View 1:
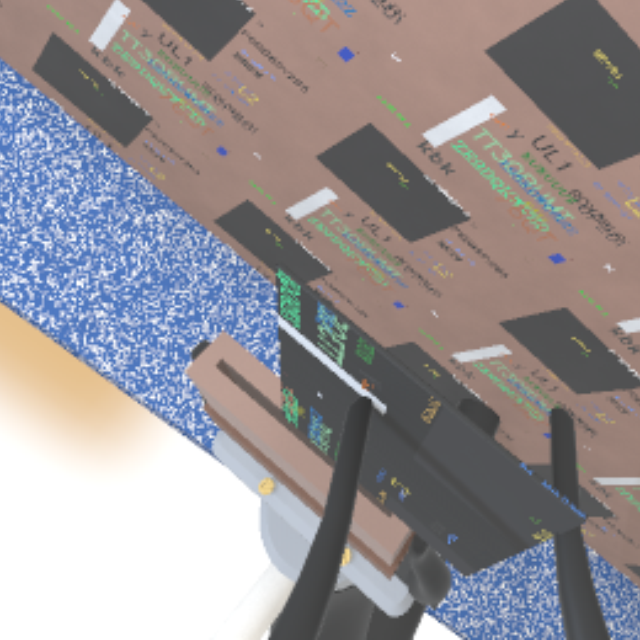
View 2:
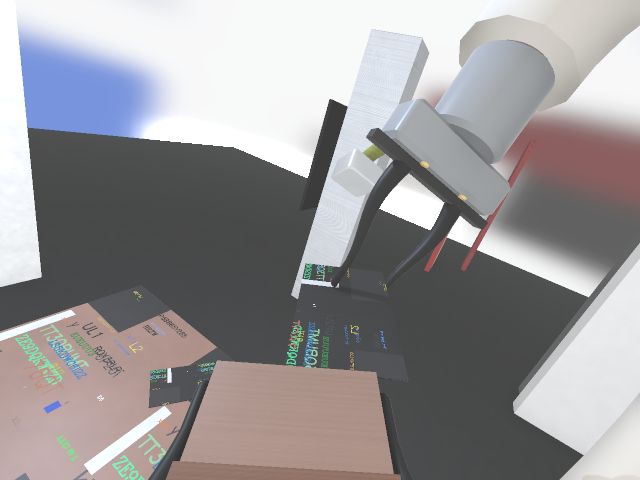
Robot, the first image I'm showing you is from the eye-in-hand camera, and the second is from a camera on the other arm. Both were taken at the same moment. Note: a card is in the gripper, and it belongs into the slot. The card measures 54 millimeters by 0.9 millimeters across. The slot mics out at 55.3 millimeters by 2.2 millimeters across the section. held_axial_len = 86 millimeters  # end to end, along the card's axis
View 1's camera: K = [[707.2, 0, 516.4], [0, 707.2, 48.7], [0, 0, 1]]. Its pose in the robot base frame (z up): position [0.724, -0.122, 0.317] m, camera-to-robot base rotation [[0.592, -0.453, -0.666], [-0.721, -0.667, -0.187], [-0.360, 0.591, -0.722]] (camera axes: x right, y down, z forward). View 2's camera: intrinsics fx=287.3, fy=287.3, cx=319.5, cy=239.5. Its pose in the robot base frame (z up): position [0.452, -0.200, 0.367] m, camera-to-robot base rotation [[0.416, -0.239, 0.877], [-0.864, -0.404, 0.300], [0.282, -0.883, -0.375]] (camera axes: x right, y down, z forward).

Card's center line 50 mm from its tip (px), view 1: x=395, y=442
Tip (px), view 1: x=371, y=491
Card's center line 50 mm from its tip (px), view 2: x=344, y=300
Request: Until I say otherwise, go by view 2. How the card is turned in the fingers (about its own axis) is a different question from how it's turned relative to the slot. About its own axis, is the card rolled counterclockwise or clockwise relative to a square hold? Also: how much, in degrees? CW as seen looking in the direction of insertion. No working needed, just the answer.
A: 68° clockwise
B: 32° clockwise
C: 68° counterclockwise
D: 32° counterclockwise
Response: B
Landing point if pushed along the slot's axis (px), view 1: x=371, y=493
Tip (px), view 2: x=346, y=373
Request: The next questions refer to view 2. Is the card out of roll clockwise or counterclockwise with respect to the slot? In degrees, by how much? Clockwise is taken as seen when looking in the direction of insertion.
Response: 0°
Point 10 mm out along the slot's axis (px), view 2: x=298, y=355
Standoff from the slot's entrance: 2.6 mm
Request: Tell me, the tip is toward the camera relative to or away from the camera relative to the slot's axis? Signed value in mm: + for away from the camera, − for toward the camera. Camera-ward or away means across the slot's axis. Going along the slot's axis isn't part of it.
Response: 2.3
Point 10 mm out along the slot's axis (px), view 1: x=298, y=425
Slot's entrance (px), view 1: x=302, y=434
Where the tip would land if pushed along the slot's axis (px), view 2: x=346, y=379
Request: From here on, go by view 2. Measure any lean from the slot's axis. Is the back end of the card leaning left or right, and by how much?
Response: Right, 3°
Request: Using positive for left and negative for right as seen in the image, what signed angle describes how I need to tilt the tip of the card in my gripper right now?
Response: -3°
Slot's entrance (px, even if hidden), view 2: x=296, y=375
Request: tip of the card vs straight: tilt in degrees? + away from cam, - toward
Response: -4°
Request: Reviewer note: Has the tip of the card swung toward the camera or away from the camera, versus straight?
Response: The tip has swung 4° toward the camera.
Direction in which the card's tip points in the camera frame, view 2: [-0.06, 0.44, -0.89]
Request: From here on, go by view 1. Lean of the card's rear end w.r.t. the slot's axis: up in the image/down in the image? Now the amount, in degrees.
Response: Up, 1°
